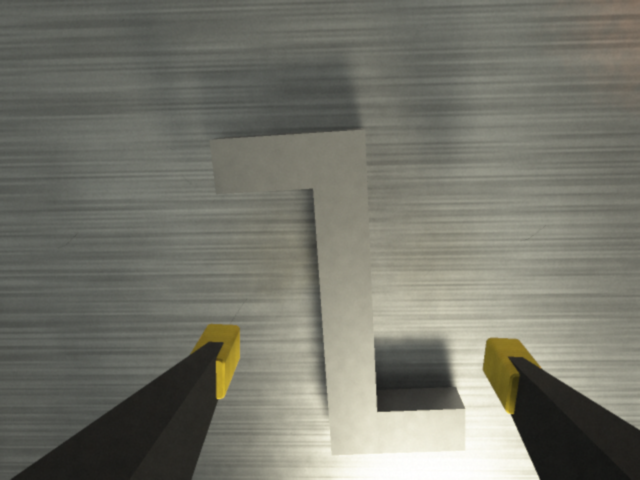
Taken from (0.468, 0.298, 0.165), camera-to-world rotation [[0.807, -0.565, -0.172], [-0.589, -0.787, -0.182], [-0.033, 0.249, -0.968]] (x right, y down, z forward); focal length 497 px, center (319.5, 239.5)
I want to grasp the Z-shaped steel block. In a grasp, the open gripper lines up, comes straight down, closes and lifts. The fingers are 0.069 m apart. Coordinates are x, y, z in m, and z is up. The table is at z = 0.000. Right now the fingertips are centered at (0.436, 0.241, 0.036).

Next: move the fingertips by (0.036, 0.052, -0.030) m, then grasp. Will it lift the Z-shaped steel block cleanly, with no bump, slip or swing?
No.

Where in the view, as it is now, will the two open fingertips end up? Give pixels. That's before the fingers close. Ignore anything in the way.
(247, 113) and (468, 122)

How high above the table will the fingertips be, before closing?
0.005 m

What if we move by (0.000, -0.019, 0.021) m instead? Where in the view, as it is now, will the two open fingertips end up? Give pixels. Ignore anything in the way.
(270, 436) and (548, 451)
